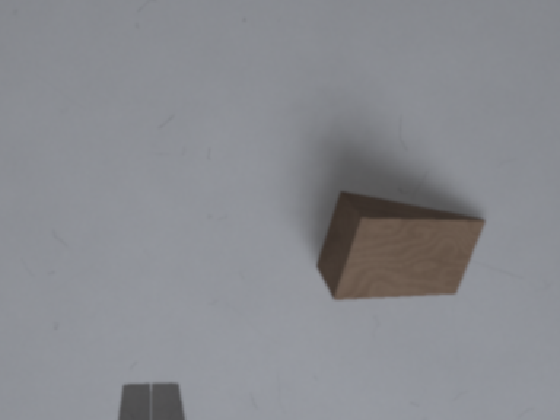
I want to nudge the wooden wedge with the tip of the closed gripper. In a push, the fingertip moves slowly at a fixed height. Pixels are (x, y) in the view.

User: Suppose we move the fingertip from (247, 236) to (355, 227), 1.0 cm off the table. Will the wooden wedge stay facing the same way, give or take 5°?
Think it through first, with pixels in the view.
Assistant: In the view, it goes mostly right.
The center of mass is at (386, 248).
The push's line passes above the center of mass.
Pushing right, above the center of mass, turns it clockwise.
Answer: No.
